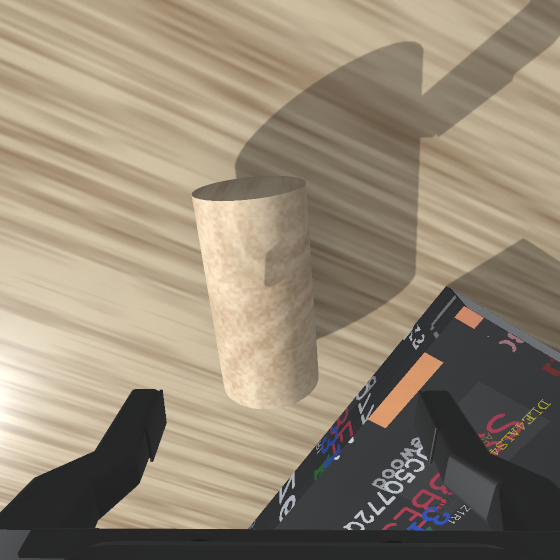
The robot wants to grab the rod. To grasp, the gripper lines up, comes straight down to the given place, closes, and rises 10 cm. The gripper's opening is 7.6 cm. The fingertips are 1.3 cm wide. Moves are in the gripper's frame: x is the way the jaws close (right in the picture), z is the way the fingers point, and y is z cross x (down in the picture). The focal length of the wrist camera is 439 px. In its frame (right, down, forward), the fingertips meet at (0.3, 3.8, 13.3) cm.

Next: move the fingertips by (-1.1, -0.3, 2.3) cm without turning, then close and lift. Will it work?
No.
